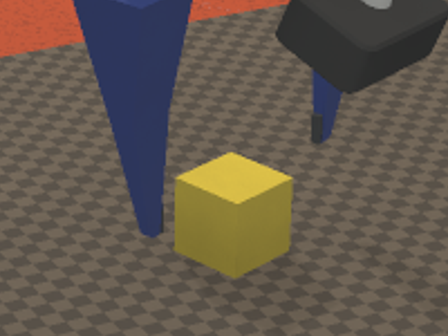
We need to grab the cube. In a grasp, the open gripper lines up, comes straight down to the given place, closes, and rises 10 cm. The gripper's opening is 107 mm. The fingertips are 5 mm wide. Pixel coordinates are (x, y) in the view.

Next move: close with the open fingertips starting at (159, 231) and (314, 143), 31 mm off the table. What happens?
It's held firmly, and lifts cleanly.
